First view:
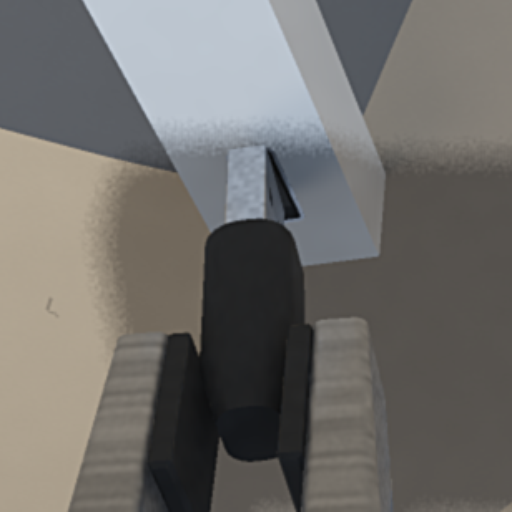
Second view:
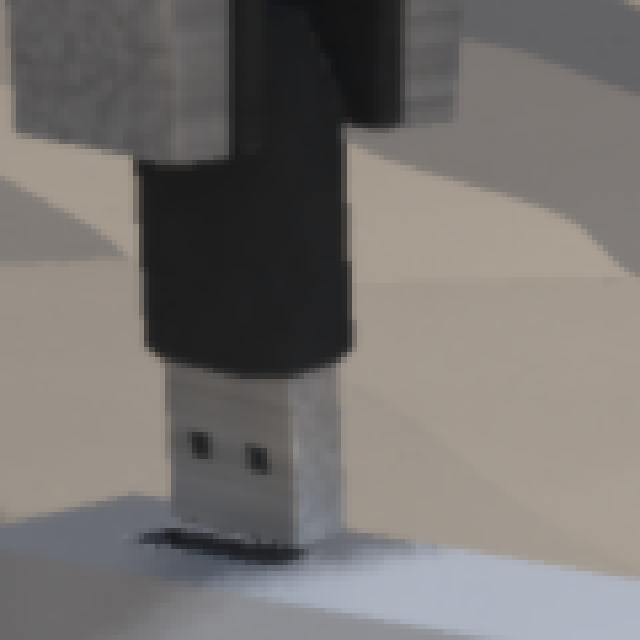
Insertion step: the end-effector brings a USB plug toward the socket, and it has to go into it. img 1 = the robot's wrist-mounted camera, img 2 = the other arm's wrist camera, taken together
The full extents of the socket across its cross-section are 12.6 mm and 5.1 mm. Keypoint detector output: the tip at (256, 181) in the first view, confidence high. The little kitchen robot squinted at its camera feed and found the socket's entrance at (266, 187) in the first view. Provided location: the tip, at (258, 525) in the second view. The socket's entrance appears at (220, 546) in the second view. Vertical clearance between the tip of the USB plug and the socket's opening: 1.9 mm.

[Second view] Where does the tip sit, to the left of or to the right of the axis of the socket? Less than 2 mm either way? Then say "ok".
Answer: right

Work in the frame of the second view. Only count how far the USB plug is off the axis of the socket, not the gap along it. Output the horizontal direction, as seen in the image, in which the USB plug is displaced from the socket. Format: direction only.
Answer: right

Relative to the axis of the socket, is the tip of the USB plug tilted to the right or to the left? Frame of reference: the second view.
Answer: right

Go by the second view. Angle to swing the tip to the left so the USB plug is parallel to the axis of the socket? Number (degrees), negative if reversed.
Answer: +4

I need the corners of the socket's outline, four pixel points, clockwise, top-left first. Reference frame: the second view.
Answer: (121, 540), (171, 527), (320, 553), (271, 566)

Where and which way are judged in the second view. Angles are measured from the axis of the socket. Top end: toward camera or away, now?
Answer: toward

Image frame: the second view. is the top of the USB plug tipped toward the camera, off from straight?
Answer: yes

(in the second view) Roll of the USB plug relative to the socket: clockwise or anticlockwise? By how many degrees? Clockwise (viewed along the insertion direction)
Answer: 7° clockwise

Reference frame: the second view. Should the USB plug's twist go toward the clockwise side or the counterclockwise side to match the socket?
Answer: counterclockwise

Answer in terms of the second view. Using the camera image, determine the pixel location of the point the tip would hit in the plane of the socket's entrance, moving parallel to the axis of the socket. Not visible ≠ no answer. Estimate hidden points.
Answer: (258, 554)

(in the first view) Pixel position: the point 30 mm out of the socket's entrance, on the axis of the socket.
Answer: (232, 402)

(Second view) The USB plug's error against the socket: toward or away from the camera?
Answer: Toward

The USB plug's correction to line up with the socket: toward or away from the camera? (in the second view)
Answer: Away

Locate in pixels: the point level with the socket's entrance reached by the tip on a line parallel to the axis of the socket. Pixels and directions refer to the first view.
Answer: (258, 169)

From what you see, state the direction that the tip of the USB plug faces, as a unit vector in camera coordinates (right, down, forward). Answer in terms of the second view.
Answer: [0.00, 0.97, 0.25]

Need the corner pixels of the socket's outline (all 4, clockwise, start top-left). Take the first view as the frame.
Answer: (228, 155), (269, 149), (302, 217), (262, 222)

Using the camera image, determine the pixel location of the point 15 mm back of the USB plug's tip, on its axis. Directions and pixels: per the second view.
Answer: (247, 308)

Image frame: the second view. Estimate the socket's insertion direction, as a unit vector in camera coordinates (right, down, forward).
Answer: [-0.05, 0.99, 0.14]

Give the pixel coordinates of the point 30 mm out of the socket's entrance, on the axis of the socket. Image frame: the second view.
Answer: (229, 100)
